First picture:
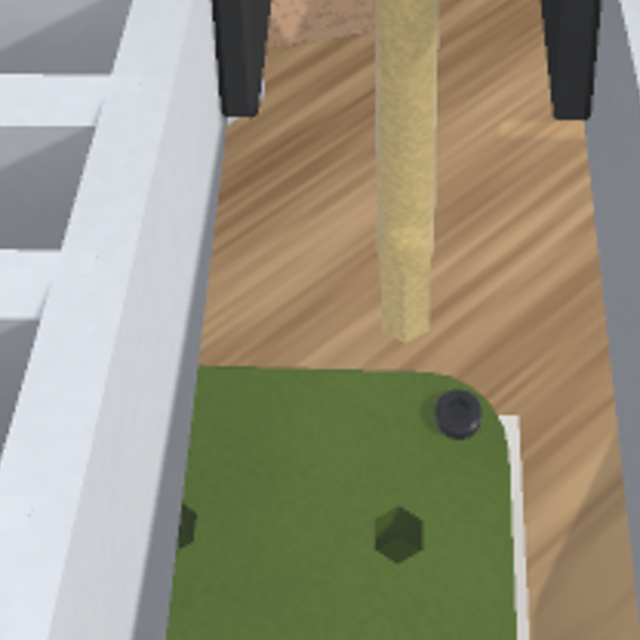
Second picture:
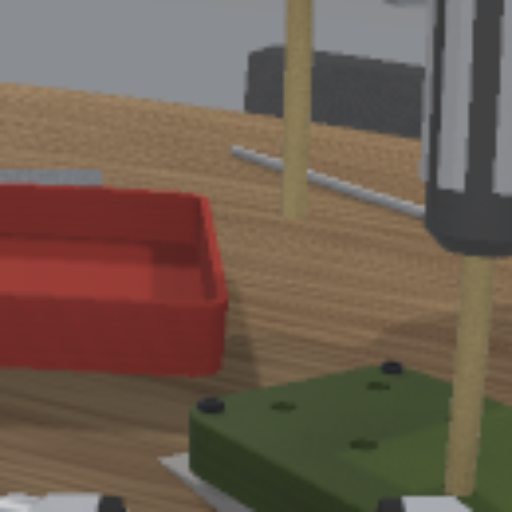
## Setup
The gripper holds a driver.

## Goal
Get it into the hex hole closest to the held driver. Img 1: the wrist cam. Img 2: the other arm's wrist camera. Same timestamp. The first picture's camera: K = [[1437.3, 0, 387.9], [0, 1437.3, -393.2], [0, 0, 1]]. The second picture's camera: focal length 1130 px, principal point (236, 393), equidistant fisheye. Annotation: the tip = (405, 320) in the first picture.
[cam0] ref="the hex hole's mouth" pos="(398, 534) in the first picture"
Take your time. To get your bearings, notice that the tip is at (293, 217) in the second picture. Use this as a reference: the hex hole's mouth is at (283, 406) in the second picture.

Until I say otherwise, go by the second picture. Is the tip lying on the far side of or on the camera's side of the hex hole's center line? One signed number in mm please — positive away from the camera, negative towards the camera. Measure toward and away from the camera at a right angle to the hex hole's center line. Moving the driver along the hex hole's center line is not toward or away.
1.2
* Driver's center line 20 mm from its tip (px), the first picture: (405, 167)
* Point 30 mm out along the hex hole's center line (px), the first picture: (398, 351)
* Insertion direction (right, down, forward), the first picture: [0.00, 0.88, 0.48]
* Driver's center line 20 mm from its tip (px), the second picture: (297, 109)
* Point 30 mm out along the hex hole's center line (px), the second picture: (289, 252)
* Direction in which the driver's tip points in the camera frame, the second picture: [-0.02, 0.95, 0.32]
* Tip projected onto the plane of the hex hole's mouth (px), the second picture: (286, 404)
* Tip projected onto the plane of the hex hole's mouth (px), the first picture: (403, 547)
